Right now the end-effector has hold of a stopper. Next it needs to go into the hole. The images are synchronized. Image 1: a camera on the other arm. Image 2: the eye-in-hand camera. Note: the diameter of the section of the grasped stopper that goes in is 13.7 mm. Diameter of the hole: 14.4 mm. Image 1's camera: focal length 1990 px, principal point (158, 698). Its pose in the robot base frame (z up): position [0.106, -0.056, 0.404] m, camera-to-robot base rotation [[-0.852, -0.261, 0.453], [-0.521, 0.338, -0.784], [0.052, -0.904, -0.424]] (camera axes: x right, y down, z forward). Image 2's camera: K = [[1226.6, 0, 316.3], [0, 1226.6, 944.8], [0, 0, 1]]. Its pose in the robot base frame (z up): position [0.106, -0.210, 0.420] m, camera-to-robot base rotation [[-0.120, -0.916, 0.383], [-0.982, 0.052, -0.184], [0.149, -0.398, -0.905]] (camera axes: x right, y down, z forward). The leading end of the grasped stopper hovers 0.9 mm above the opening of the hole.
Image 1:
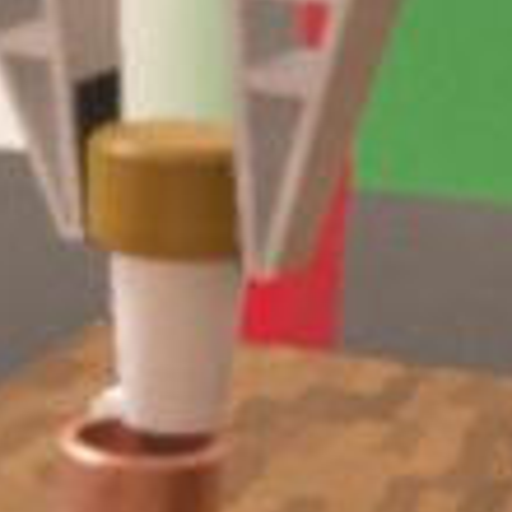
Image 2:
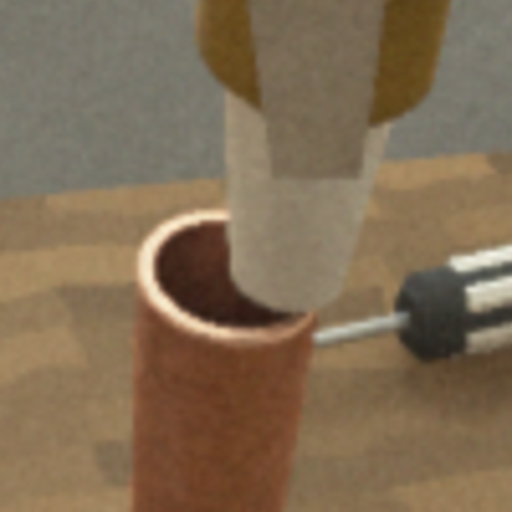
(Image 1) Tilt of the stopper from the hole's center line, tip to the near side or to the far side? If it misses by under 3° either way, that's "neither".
neither

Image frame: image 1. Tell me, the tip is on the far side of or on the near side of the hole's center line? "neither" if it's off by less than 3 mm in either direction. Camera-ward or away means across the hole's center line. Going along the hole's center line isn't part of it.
far side
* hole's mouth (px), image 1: (143, 436)
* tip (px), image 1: (173, 418)
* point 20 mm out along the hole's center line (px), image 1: (152, 244)
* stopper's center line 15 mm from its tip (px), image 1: (179, 276)
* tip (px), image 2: (287, 271)
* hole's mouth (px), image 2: (230, 273)
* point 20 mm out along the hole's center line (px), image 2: (252, 44)
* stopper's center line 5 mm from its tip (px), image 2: (293, 220)
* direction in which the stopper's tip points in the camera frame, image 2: [-0.14, 0.41, 0.90]
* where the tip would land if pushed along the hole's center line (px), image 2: (285, 280)
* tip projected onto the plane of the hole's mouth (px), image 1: (172, 426)

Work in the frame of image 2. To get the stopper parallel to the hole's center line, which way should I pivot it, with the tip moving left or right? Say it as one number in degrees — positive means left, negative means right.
0.5
